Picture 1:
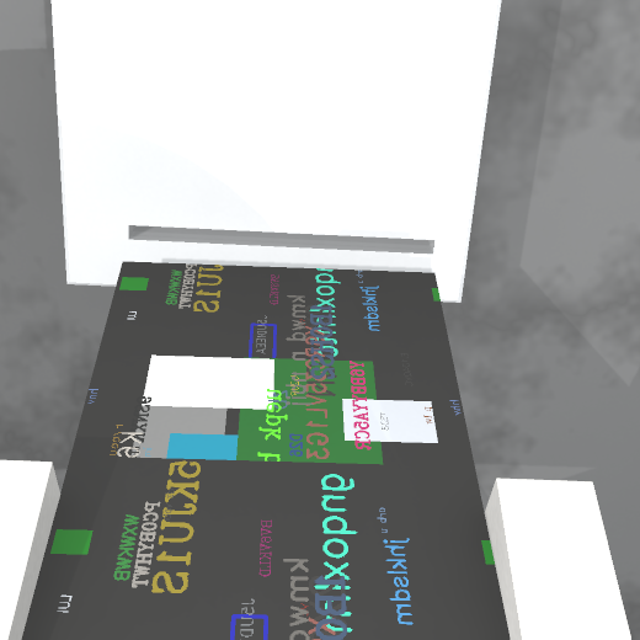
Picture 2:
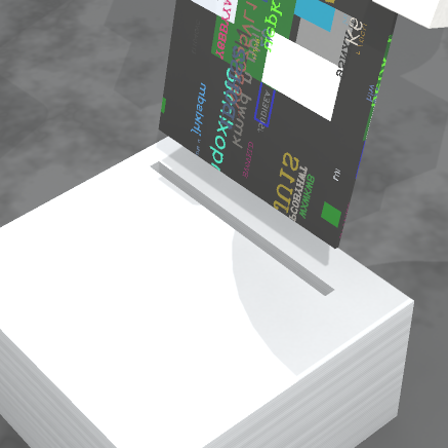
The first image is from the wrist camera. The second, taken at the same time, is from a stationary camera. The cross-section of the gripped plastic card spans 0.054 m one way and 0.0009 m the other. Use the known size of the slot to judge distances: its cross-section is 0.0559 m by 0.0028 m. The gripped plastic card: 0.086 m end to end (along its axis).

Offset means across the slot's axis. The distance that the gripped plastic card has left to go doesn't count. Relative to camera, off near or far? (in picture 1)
Far
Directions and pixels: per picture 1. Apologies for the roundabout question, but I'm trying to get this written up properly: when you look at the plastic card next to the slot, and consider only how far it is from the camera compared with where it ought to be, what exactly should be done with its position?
Move it closer to the camera
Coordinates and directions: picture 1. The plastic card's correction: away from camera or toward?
Toward the camera.
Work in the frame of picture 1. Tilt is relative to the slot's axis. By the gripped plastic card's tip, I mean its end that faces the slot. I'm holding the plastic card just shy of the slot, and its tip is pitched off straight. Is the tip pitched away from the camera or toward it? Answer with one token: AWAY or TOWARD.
TOWARD
